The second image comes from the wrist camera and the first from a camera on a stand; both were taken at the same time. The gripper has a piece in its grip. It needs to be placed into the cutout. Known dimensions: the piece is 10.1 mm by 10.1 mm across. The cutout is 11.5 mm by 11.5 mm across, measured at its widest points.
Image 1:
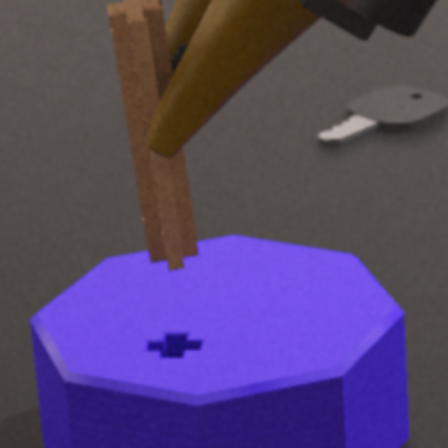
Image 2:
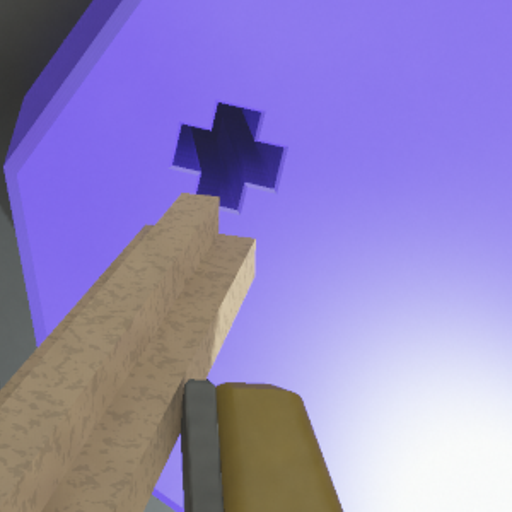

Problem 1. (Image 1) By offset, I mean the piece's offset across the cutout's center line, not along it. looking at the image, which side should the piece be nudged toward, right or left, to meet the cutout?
left
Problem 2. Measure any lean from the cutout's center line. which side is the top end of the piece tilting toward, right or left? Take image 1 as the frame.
left
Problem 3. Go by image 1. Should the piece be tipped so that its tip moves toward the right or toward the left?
Its tip should move toward the left.
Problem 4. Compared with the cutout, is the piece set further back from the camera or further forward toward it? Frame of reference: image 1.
Further forward
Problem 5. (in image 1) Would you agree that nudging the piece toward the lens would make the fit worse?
Yes
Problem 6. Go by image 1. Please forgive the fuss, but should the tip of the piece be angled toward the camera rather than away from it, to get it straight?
Yes
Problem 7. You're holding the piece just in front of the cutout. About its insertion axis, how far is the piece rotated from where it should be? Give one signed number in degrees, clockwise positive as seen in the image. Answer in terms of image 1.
-12°
